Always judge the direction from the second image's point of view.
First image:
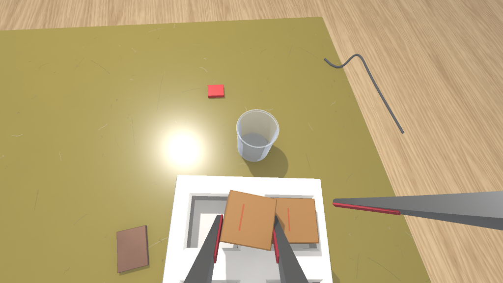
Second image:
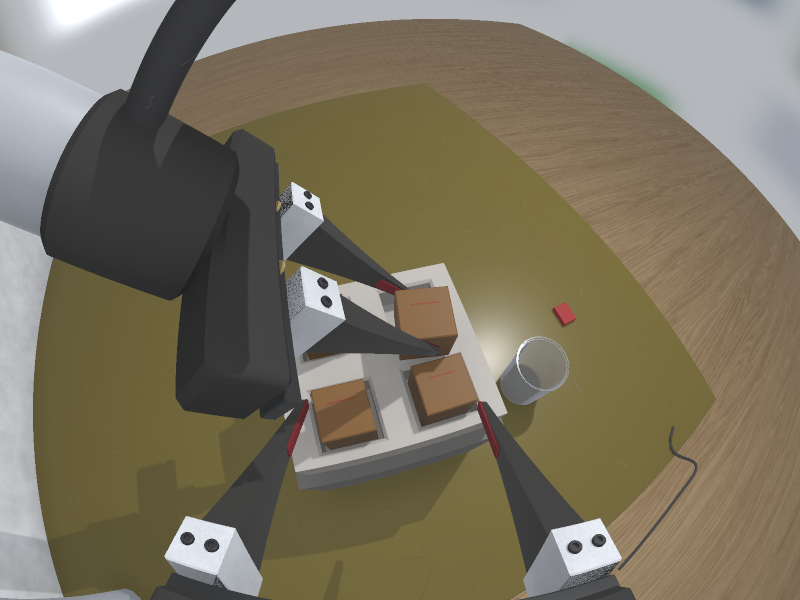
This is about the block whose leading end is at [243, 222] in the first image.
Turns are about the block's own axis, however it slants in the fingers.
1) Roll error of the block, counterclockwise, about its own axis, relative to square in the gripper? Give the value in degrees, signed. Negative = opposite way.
-9

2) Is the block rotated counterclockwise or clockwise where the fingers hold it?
Clockwise

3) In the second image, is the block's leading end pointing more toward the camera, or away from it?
Away

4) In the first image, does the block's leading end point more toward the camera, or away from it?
Away
